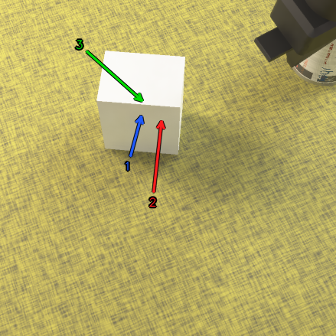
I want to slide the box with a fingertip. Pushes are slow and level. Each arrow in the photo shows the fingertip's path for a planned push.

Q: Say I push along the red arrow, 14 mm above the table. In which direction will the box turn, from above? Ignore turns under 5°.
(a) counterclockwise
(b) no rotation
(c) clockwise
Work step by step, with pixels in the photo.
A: The push goes from (153, 191) to (161, 121).
In the photo, it goes mostly up.
The center of mass is at (143, 104). Projected to the push's height, it's at (144, 120).
The push's line passes right of the center of mass.
Pushing up, right of the center of mass, turns it counterclockwise.
Answer: a
